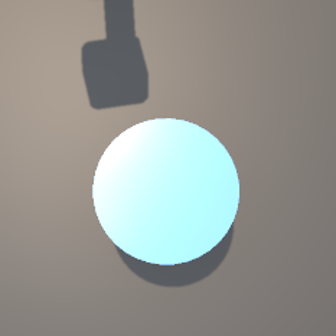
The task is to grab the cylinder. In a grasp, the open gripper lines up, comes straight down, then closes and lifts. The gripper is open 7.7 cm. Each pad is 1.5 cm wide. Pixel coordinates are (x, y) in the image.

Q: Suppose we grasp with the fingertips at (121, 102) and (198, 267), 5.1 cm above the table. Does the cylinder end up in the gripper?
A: No
